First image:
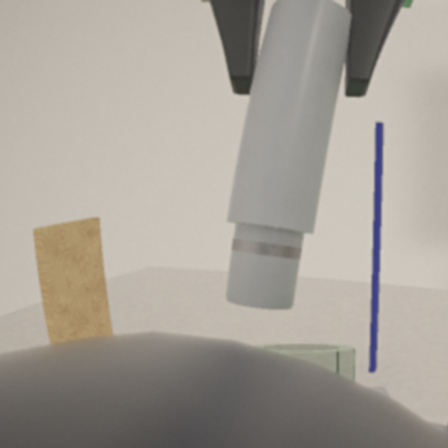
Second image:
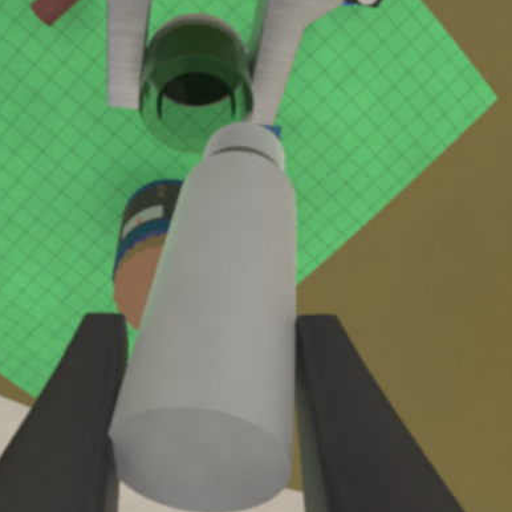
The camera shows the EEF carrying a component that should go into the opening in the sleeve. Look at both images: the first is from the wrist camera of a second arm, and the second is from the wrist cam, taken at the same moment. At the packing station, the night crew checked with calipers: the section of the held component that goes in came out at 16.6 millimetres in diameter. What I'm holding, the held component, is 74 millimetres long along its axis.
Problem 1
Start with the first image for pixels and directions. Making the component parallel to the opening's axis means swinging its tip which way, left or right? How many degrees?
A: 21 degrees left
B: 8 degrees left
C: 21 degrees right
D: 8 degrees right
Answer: D
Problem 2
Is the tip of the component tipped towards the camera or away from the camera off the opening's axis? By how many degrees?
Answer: Away, 8 degrees
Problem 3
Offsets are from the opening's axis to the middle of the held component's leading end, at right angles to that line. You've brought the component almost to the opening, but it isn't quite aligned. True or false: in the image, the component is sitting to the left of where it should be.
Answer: True
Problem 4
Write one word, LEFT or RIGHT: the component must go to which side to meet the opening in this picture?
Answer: RIGHT
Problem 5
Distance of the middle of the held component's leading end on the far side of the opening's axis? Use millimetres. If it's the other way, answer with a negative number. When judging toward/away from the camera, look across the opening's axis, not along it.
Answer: 6.3
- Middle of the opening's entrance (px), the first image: (301, 347)
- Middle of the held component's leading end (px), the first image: (259, 303)
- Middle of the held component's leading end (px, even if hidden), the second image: (244, 157)
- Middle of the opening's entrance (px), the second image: (196, 107)
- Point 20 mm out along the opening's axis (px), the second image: (196, 162)
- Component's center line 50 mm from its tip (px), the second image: (219, 322)
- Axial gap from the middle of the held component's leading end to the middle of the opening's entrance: 9.9 mm
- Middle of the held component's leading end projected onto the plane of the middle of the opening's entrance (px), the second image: (241, 131)
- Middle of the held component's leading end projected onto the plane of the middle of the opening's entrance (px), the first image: (259, 345)
